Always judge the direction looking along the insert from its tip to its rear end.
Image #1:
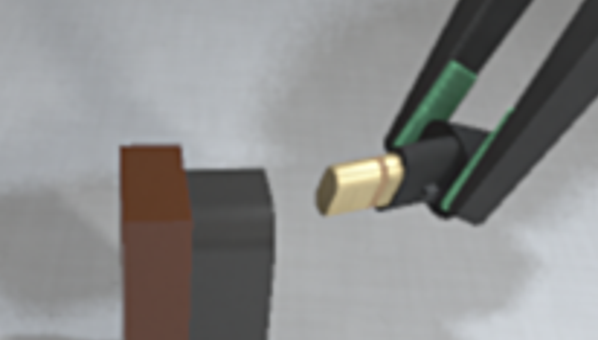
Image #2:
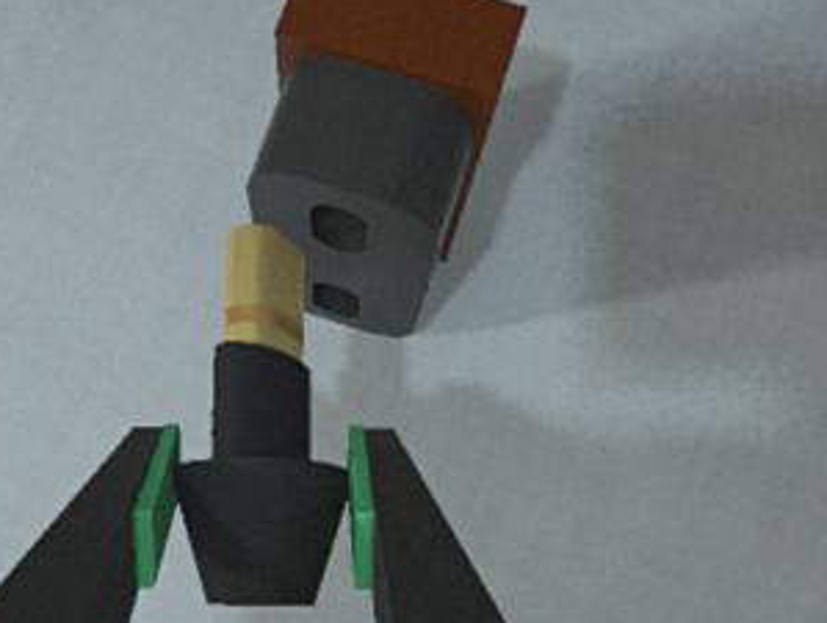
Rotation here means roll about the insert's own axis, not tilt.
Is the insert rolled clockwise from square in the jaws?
Yes
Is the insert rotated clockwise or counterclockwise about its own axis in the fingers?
Clockwise
